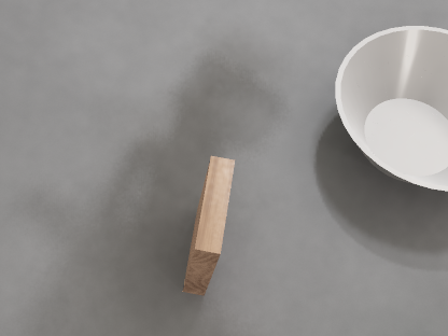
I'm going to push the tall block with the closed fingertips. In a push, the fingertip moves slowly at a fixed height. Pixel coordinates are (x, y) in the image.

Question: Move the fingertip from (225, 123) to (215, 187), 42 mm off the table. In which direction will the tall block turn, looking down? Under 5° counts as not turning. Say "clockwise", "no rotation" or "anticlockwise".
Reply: no rotation
